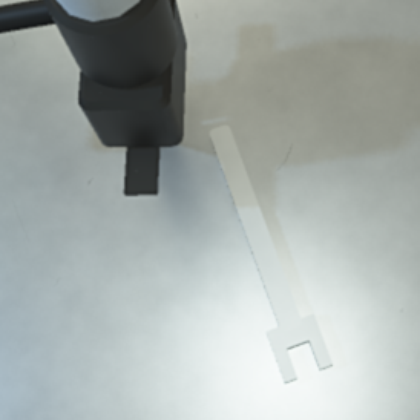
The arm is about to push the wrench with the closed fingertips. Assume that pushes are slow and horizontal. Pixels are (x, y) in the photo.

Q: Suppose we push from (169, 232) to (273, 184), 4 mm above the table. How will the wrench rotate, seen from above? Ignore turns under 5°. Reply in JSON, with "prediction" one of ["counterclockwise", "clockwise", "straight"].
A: {"prediction": "clockwise"}
